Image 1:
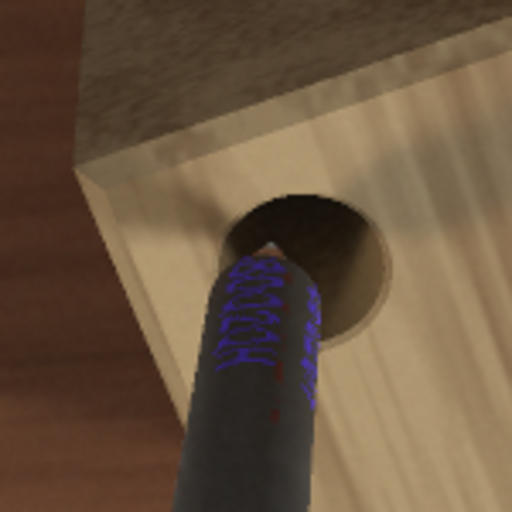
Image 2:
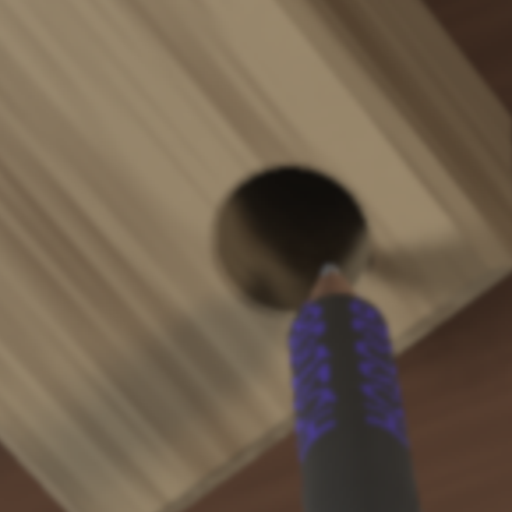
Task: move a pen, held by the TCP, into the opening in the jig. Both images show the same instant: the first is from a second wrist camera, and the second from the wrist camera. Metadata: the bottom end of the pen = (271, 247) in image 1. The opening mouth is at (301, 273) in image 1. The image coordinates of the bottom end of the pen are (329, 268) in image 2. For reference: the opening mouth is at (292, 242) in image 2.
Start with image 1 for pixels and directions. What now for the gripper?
Tilt the pen's rear end 3° right and 7° to the far side, pivoting on its leading end. Shift the pen 2 mm right and 3 mm to the far side. Then guide it straight in.
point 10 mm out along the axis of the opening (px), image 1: (307, 335)
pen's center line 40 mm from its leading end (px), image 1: (246, 462)
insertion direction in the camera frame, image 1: [0.00, -0.44, 0.90]
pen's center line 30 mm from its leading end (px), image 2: (353, 446)
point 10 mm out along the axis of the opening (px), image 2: (283, 283)
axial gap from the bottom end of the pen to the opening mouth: 1 mm
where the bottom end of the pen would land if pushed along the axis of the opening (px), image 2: (330, 264)
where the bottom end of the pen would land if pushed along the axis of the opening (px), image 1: (270, 241)
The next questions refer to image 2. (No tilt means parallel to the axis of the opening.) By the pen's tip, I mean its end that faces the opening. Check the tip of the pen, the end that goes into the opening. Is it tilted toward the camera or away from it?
Toward the camera
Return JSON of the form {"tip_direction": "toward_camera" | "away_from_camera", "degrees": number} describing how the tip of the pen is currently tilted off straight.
{"tip_direction": "toward_camera", "degrees": 4}
